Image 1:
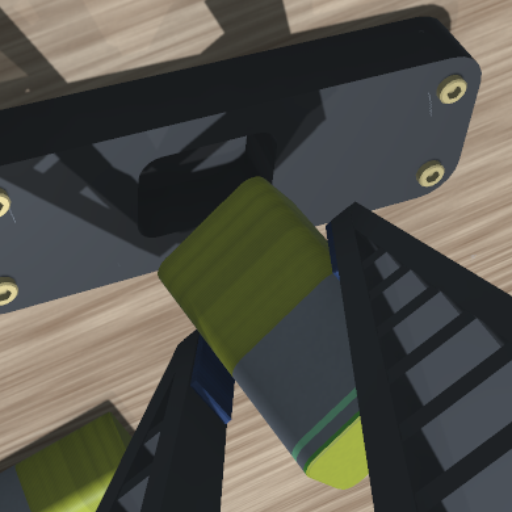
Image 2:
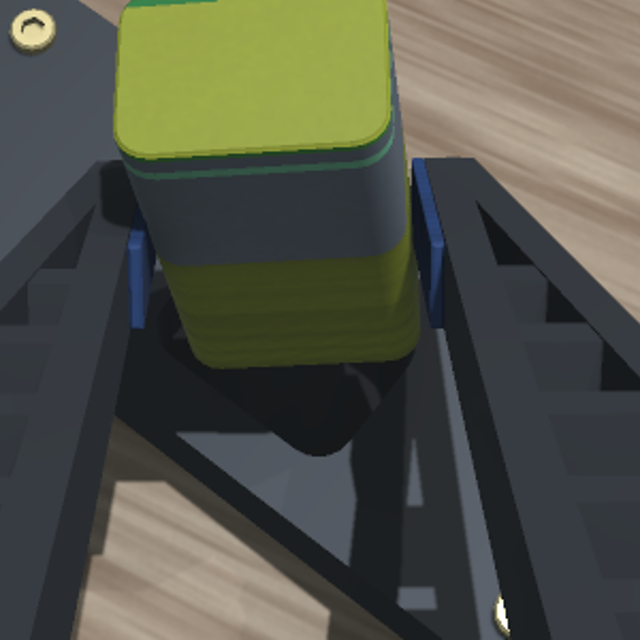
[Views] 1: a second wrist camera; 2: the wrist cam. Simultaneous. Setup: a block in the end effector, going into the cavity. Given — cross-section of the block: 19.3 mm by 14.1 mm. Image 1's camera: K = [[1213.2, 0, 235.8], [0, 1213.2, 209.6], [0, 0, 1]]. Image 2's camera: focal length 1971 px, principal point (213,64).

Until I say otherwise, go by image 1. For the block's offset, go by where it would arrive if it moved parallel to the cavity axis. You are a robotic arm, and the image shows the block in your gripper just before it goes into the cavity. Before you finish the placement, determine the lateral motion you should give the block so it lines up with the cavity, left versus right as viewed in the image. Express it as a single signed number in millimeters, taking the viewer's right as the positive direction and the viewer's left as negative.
+1 mm
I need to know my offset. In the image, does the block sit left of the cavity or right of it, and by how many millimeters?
Left of it, 1 mm
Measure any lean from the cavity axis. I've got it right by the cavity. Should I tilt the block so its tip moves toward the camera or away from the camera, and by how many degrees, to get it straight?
Tip away from the camera, 3°
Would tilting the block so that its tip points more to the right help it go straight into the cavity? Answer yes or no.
yes
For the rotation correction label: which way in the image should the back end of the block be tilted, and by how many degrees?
Left, 7°
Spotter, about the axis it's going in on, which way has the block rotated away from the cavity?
Counterclockwise
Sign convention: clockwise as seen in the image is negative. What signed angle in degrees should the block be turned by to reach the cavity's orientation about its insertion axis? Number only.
-38
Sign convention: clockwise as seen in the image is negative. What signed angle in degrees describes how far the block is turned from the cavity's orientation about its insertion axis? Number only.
38
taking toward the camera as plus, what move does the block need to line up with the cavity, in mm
+1 mm
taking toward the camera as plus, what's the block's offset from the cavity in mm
-1 mm
